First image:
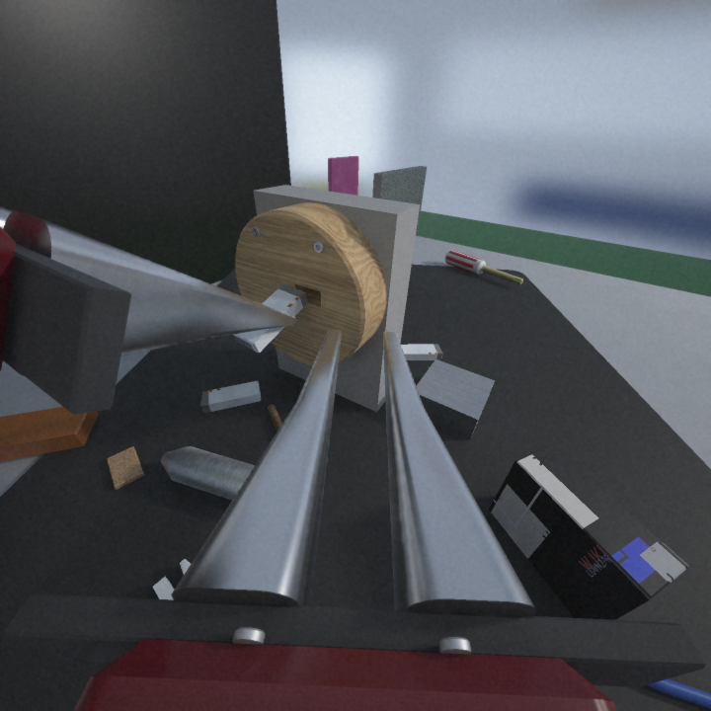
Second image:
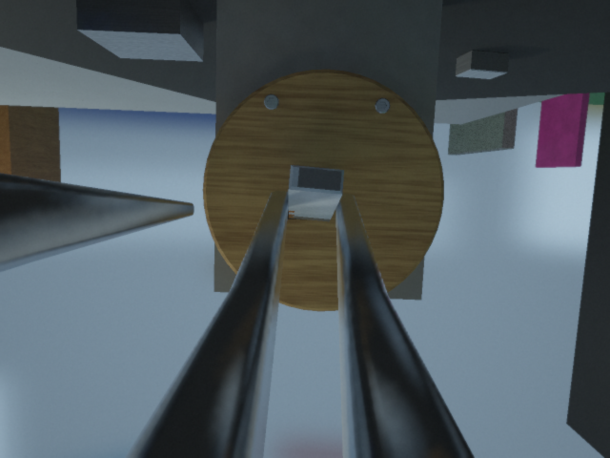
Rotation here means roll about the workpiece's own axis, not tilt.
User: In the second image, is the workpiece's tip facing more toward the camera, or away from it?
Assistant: Away
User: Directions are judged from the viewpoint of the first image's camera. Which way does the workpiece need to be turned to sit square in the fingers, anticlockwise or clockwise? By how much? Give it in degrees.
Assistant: 2.6° anticlockwise
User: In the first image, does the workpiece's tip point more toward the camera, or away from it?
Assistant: Away
